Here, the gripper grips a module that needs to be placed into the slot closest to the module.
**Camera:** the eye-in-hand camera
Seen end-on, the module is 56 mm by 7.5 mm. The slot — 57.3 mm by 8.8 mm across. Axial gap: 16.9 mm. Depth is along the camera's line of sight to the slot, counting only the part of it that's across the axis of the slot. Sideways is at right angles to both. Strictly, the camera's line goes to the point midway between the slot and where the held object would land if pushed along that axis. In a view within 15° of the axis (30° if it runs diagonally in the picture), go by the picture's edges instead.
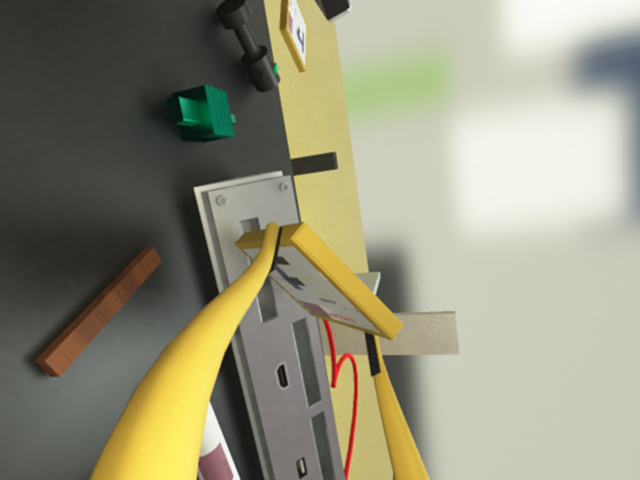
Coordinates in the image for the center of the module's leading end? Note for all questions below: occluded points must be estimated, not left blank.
x=278, y=275

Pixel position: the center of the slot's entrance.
x=260, y=271

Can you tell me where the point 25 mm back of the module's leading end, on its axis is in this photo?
x=300, y=278

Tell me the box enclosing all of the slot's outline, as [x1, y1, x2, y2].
[241, 218, 277, 322]

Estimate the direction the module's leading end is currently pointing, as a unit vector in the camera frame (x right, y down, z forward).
[-0.48, 0.05, 0.88]

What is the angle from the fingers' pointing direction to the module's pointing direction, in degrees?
42.5 degrees

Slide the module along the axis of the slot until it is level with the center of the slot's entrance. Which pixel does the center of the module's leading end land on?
x=265, y=269

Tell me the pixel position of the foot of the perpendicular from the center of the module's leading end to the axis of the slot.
x=272, y=277

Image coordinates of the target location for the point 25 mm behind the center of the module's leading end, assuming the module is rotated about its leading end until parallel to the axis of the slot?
x=302, y=287

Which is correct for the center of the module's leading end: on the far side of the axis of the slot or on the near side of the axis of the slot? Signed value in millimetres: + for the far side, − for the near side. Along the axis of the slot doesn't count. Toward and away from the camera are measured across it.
2.4

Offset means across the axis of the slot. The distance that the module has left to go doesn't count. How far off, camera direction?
2.4 mm too far from the camera.

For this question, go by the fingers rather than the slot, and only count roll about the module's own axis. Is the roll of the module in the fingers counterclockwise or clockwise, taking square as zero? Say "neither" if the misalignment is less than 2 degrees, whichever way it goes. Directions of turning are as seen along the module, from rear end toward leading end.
neither

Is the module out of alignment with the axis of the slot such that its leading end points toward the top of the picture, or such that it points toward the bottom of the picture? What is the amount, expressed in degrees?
Down, 6.9 degrees

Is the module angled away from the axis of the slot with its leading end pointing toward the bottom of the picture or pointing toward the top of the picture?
Down

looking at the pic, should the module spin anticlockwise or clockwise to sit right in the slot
clockwise

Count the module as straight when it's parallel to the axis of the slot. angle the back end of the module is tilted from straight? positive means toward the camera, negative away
+6.6°

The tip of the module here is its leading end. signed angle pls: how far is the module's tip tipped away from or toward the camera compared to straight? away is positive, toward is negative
+6.6°
